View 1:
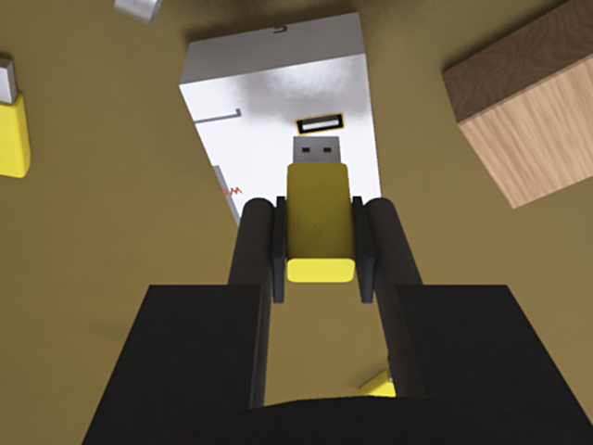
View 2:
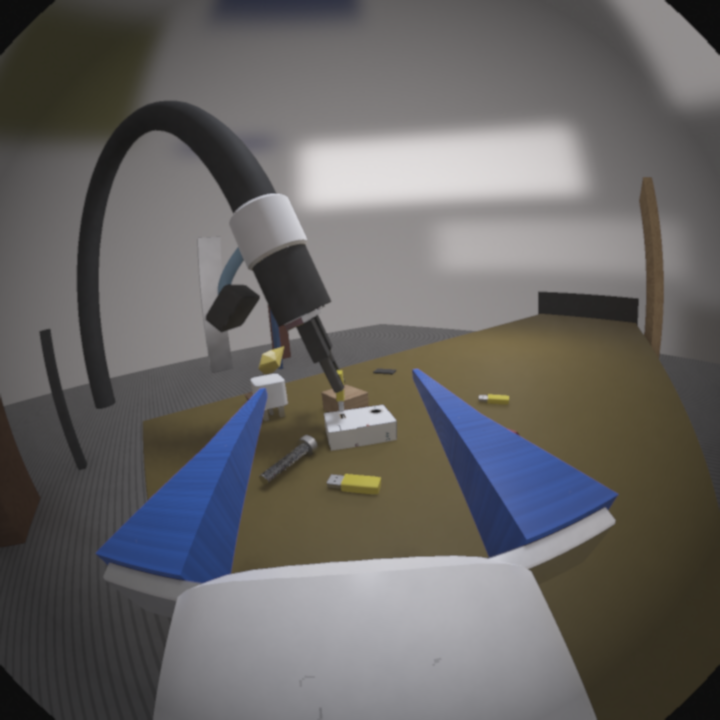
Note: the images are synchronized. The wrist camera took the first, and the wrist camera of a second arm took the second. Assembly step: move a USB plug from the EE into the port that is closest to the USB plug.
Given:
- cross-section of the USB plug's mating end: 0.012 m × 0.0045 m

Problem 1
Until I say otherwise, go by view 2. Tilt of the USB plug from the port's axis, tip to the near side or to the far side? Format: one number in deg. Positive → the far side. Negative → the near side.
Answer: 0
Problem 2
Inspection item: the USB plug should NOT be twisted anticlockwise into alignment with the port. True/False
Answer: False
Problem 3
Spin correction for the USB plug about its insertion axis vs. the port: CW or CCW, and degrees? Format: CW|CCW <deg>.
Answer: CCW 11
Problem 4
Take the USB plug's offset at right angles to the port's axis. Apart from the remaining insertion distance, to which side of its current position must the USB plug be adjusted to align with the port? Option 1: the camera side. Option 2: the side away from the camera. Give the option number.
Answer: 2
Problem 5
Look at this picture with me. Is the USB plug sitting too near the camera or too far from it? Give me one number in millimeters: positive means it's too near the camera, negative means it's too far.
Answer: +1.3 mm
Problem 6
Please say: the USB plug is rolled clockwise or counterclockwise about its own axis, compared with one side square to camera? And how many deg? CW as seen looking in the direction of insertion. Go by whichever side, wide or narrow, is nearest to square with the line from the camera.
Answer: Can't tell exactly from this view: probably between 13° clockwise and 28° counterclockwise. A closer look or another angle would help.
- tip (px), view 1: (315, 142)
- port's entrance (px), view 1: (320, 124)
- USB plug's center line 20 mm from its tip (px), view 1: (317, 197)
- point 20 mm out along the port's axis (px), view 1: (322, 175)
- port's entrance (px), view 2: (342, 416)
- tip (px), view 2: (341, 409)
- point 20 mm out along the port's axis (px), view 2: (341, 398)
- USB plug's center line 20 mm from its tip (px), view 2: (340, 391)
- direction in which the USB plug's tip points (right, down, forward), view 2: [0.06, 0.97, 0.23]
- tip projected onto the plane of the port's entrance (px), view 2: (342, 416)
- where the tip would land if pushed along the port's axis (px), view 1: (315, 122)
